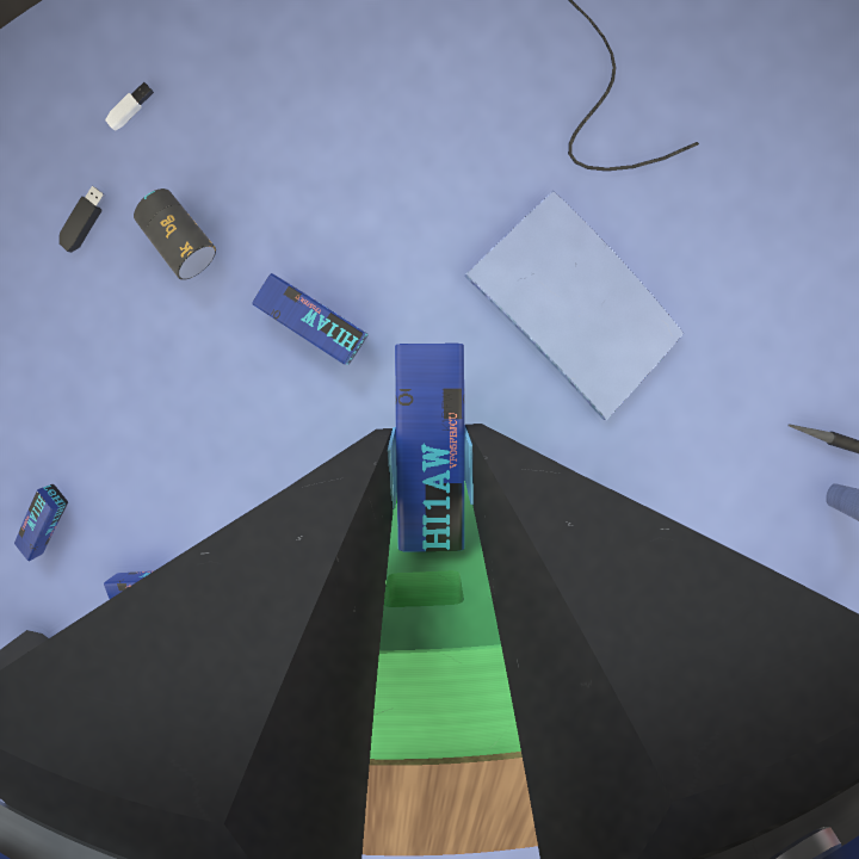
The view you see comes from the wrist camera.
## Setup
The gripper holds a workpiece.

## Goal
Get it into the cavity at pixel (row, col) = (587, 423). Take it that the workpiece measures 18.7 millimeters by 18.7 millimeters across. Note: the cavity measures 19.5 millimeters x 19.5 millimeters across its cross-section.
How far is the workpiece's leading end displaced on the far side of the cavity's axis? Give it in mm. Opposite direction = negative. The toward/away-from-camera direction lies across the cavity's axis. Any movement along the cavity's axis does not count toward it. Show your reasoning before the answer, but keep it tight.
Tip at (431, 542), cavity at (423, 587)
Gap along the axis ≈ 3.6 mm
Pushed straight in, it lands at (431, 553)
Its miss has a component of 34.0 px farther from the camera
Scale that way ≈ 1.49 px/mm
Offset = 34.0 / 1.49 = 22.8 mm
Answer: 22.8

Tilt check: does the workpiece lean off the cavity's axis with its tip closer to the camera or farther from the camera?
closer

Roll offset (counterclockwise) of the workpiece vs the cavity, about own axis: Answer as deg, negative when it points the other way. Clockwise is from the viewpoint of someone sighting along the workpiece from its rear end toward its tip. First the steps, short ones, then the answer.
Across its tip, its midline runs from (399, 542) to (462, 541)
Matched to the cavity, that would run from (399, 542) to (462, 541)
So it's rolled about 0°
Answer: 0

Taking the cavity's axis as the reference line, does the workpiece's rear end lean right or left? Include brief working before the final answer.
Tip at (431, 542)
50 mm back along its center line: (429, 371)
If it were straight, that would be at (421, 371)
The difference has a component of 7.8 px right
At about 3.55 px/mm, that's 7.8 / 3.55 = 2.2 mm
Its rear end leans asin(2.2 / 50) = 3° that way, so its tip points left
Answer: right

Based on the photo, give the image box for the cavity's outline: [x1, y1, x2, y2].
[382, 569, 464, 607]

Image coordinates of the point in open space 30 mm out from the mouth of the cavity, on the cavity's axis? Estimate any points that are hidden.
(416, 473)

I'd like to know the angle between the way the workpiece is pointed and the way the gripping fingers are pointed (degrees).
101°

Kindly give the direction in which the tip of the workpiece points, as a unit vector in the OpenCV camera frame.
[0.01, 1.00, 0.05]
